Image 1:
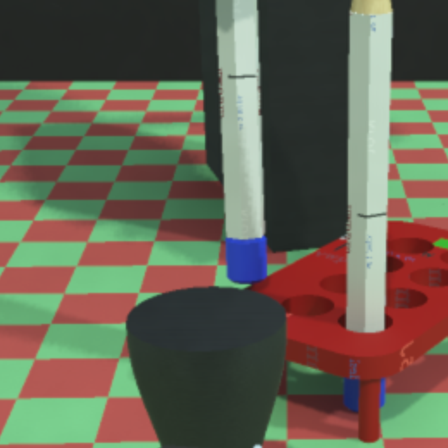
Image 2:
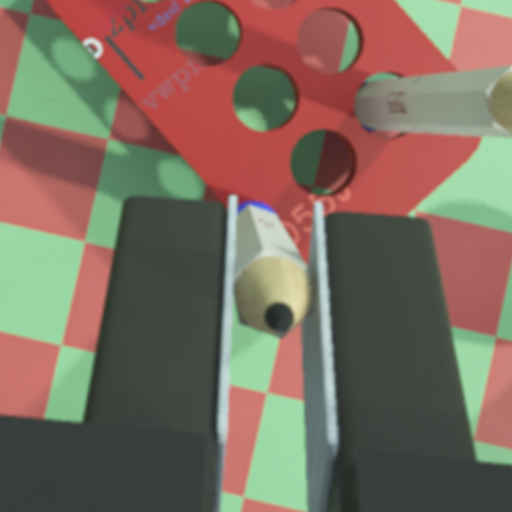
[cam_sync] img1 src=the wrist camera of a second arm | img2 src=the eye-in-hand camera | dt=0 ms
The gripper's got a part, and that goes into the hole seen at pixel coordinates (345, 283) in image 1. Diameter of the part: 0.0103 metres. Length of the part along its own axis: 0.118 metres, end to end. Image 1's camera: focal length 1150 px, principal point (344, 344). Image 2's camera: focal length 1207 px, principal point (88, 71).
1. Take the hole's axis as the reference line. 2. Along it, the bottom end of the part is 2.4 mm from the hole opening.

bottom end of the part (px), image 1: (247, 279)
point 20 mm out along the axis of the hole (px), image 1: (345, 210)
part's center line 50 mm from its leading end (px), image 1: (239, 80)
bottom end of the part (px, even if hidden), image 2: (252, 227)
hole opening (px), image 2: (265, 97)
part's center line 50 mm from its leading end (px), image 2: (260, 253)
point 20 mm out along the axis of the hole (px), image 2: (282, 96)
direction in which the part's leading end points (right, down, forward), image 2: [0.11, 0.05, 0.99]
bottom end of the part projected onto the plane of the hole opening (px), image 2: (251, 226)
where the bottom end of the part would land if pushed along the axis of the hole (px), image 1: (247, 288)
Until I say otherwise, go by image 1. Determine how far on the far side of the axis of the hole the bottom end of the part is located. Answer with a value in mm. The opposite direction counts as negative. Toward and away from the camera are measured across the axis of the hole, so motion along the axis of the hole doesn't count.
-2.8
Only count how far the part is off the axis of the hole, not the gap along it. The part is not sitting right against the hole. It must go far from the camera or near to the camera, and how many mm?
Far from the camera, by 2.8 mm.
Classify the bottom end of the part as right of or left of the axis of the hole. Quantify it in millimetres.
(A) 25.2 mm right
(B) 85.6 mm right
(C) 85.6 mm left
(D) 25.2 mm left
D
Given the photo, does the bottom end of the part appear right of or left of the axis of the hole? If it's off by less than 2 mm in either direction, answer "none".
left
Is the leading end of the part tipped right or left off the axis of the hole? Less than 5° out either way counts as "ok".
ok
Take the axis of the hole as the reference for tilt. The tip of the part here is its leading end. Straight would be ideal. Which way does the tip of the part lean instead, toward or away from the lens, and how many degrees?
Toward the lens, 6.5°
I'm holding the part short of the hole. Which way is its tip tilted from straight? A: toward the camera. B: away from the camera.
A
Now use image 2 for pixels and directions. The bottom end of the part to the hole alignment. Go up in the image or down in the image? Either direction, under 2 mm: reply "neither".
up
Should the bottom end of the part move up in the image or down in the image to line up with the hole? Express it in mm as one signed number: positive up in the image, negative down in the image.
25.1
